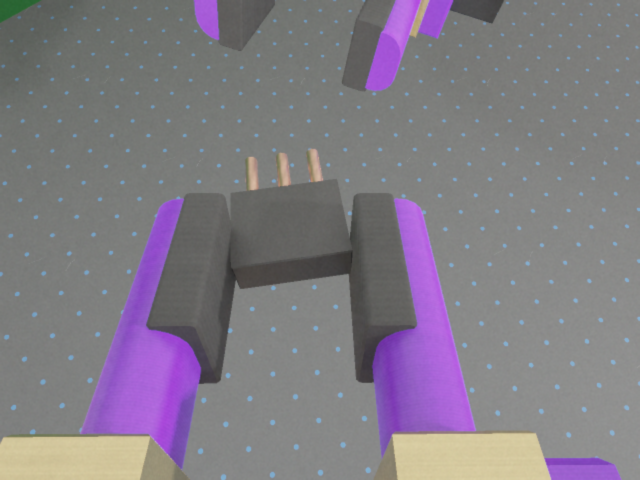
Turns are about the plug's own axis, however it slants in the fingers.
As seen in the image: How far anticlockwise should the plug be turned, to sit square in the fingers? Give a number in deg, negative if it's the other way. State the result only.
-4

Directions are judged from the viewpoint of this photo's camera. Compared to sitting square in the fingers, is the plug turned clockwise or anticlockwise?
anticlockwise
